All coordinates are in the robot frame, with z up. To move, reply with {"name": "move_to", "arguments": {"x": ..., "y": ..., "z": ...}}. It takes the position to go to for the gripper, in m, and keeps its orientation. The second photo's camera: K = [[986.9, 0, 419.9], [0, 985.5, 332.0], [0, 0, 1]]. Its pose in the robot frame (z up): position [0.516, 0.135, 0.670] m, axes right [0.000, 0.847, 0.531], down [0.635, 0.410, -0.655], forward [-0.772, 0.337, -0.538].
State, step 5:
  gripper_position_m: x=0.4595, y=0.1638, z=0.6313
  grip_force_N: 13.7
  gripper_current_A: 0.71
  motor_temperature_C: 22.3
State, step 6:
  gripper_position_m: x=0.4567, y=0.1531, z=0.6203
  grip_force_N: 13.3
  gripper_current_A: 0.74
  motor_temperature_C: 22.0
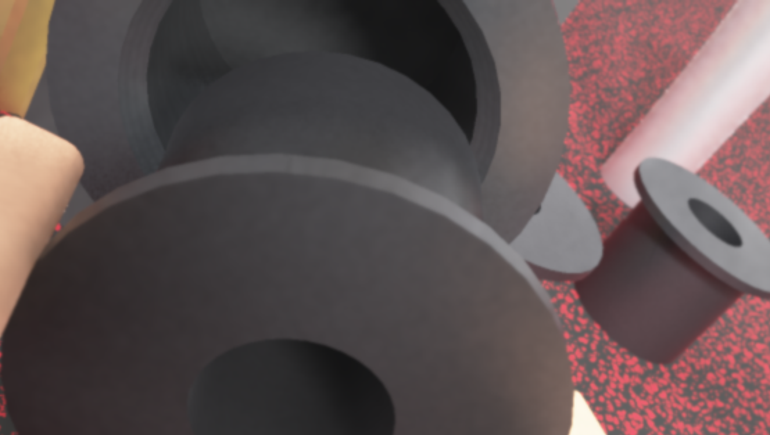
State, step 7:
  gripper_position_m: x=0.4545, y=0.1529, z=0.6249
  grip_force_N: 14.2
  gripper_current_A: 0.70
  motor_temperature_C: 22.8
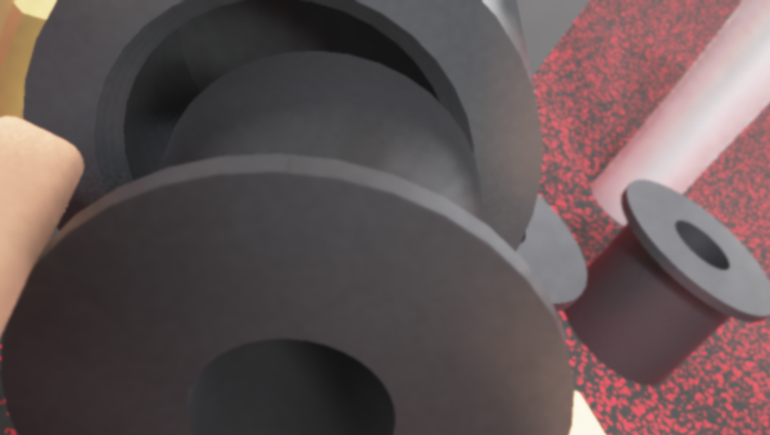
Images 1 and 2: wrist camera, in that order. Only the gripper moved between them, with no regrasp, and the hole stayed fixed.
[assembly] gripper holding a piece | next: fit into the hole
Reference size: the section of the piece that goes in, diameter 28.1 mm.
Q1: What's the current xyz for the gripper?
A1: x=0.4545, y=0.1529, z=0.6249
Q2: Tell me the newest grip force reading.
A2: 14.2 N
